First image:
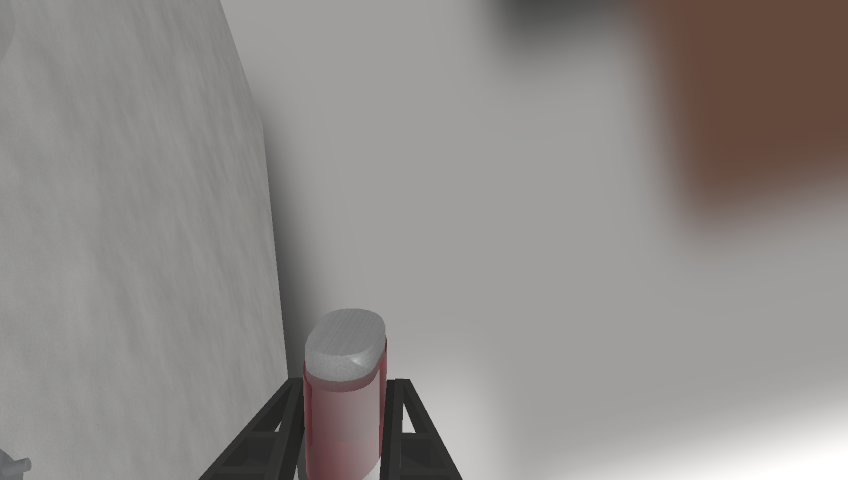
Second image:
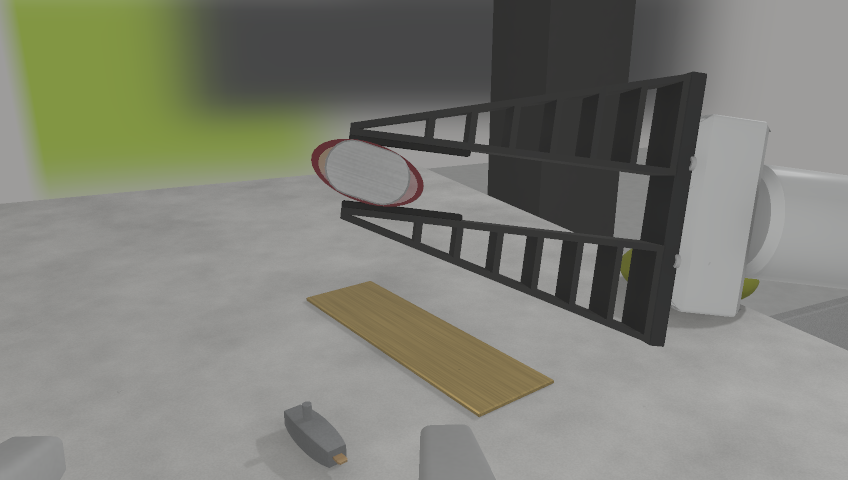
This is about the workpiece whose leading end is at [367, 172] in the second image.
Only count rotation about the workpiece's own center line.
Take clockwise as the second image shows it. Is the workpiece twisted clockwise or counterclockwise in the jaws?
Clockwise

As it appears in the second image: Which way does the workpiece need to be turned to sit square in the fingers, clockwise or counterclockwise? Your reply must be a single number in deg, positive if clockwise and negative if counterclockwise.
-11

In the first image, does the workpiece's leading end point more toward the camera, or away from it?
Toward

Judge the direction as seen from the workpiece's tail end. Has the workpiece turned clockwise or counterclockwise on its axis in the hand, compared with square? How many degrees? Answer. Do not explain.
Counterclockwise, 11°

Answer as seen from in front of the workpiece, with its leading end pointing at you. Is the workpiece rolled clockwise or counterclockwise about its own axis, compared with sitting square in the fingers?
Clockwise
